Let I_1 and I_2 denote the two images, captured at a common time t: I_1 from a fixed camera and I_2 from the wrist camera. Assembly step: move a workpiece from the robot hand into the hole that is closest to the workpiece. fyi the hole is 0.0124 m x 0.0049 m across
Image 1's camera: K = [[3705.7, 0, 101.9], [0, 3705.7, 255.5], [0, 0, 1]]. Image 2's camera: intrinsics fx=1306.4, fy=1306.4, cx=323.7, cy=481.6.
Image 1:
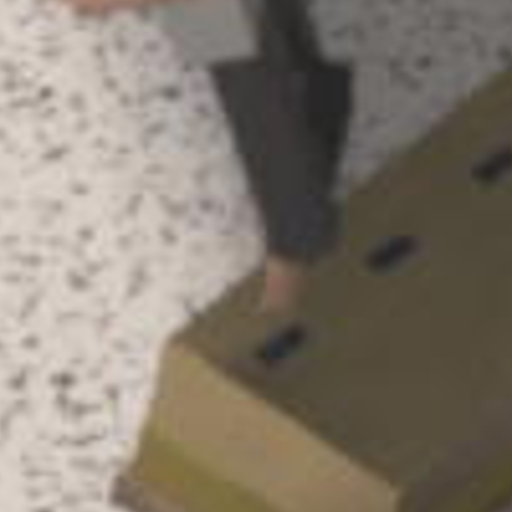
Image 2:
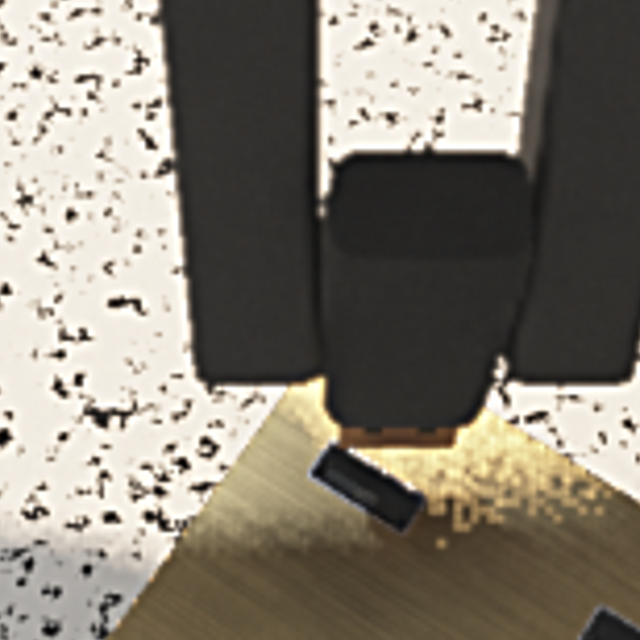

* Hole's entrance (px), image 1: (281, 344)
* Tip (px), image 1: (278, 286)
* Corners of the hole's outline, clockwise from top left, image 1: (249, 354), (290, 320), (312, 334), (271, 369)
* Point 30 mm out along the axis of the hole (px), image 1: (313, 217)
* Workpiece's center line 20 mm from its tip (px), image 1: (299, 200)
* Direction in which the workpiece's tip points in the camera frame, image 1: [-0.15, 0.73, 0.67]
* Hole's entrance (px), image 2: (367, 486)
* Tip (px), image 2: (396, 429)
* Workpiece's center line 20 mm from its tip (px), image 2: (408, 350)
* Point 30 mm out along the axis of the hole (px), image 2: (377, 382)
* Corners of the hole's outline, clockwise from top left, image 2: (332, 440), (426, 498), (402, 533), (308, 474)
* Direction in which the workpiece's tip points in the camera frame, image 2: [0.00, 0.31, 0.95]
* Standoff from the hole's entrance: 10.9 mm
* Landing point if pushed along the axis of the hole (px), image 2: (391, 463)
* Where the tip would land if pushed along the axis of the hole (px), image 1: (266, 331)
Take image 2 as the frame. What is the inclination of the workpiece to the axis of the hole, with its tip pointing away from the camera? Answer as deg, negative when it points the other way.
0
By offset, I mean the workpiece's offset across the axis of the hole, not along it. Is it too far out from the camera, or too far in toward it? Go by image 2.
Too far out from the camera, 3.0 mm.
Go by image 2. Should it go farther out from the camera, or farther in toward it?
Farther in toward the camera, 3.0 mm.
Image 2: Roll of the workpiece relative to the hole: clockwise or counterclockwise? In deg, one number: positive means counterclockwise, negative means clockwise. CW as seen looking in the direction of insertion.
33
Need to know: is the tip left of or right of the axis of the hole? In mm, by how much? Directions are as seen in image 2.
2.3 mm right
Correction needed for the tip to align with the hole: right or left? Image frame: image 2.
Left
